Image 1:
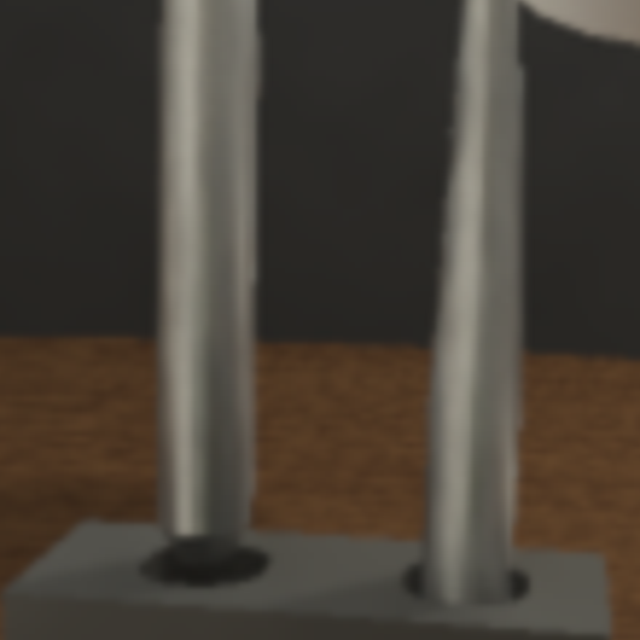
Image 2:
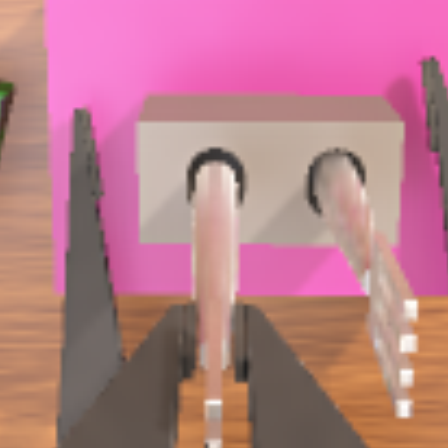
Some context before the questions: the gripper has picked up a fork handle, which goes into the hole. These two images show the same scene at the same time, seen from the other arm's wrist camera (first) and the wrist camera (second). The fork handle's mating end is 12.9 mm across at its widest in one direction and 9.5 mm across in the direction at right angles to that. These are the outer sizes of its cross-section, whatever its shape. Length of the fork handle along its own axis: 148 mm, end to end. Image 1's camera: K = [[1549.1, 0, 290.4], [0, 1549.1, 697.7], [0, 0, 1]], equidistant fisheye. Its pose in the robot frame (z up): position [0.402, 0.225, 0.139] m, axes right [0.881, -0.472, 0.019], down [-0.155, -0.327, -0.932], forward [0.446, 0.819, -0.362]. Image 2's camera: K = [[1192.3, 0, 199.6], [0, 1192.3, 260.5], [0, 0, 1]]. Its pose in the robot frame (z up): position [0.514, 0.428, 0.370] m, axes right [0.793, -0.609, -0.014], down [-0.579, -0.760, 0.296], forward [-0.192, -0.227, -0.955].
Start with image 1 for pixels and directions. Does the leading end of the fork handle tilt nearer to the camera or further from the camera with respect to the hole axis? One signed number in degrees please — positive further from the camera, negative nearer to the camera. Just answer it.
0
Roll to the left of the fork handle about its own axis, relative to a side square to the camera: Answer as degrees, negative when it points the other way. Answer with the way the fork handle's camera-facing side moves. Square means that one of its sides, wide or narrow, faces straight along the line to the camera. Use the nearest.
13
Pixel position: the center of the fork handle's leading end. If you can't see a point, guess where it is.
[205, 555]
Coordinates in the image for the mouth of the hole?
[205, 563]
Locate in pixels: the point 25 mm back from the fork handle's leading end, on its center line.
[206, 331]
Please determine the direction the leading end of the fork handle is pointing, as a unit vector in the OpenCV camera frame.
[-0.02, 0.93, 0.36]
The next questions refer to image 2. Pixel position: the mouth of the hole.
[215, 183]
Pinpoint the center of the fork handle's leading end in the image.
[215, 184]
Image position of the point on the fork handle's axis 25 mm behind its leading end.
[215, 211]
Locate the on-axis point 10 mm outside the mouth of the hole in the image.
[215, 193]
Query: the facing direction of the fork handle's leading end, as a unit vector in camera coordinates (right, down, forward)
[0.01, -0.30, 0.95]
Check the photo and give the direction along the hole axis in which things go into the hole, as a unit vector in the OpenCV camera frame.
[0.01, -0.30, 0.95]
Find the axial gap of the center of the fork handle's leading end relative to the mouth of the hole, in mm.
1 mm
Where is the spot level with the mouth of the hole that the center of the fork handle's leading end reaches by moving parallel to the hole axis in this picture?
[215, 183]
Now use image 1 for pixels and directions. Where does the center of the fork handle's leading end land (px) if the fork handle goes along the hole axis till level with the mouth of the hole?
[205, 563]
